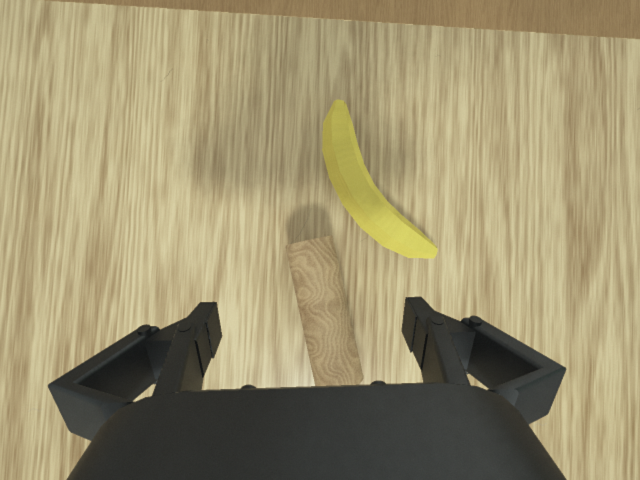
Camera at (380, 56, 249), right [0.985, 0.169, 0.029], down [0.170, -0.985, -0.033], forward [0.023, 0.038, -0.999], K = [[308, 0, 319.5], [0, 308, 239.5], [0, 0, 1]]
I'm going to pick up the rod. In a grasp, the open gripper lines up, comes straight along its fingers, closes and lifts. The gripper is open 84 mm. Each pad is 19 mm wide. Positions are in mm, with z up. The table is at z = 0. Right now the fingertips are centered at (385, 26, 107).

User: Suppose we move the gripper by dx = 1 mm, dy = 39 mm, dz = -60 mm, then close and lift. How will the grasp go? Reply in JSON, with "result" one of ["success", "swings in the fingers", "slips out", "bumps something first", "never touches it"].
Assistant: {"result": "never touches it"}

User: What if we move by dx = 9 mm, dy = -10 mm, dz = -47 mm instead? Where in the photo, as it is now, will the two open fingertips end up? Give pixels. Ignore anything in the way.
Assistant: (254, 320) and (391, 316)

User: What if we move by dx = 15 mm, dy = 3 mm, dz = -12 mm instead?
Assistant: (258, 313) and (425, 308)

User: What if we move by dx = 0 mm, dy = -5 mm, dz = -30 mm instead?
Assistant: (234, 316) and (385, 312)

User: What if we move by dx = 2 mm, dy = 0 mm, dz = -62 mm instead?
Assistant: (251, 298) and (378, 295)

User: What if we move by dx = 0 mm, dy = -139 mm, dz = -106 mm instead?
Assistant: (227, 465) and (335, 461)

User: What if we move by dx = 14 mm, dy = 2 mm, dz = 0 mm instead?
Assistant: (250, 320) and (433, 315)

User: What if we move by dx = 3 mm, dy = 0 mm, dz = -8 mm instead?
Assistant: (231, 316) and (404, 312)

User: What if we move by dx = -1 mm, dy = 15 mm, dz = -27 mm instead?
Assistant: (237, 281) and (391, 277)
